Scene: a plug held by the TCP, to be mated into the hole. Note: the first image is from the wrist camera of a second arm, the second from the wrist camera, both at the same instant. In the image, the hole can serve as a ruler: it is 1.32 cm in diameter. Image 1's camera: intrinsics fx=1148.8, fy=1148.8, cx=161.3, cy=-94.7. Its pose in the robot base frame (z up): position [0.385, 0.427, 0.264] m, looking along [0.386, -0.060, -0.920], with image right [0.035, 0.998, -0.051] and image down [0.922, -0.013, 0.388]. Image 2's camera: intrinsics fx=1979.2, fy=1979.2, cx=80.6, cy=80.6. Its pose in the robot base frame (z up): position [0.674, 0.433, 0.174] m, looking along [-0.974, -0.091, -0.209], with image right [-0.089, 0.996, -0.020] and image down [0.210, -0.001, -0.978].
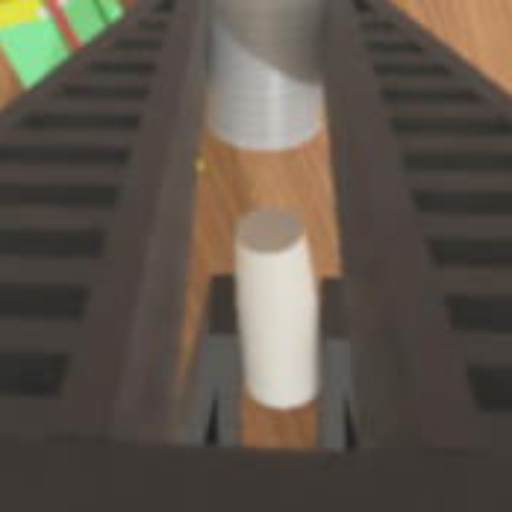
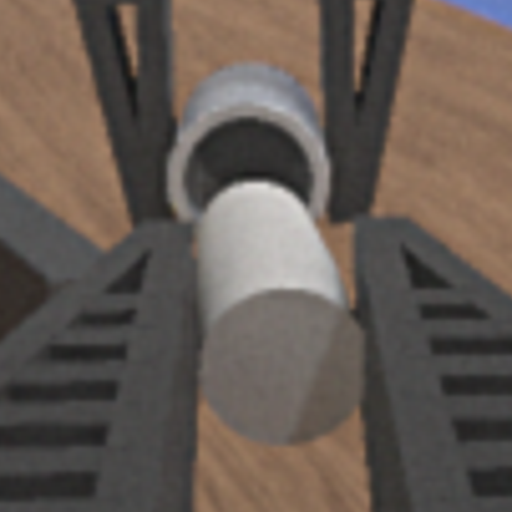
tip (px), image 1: (269, 230)
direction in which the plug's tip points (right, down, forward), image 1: [-0.12, -0.89, -0.43]
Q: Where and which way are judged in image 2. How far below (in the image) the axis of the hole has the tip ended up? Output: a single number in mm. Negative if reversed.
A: 1.6
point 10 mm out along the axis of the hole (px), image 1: (264, 183)
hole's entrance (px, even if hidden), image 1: (264, 122)
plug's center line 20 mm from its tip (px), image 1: (278, 327)
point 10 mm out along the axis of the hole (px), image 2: (247, 199)
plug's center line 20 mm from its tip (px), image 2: (273, 318)
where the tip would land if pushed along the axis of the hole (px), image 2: (255, 197)
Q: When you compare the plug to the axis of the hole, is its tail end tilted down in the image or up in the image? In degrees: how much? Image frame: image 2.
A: 8 deg down
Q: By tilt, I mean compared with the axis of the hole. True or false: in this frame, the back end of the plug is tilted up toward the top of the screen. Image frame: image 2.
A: False
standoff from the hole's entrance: 19.1 mm
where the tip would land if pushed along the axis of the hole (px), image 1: (269, 117)
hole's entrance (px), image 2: (248, 181)
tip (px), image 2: (254, 235)
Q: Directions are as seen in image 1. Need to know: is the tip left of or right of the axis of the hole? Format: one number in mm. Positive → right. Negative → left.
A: 0.7
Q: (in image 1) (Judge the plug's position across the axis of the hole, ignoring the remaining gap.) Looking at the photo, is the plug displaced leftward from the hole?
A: No
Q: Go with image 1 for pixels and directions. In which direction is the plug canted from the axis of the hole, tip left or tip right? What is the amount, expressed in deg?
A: 4 deg left
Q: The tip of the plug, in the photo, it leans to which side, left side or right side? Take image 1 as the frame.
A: left
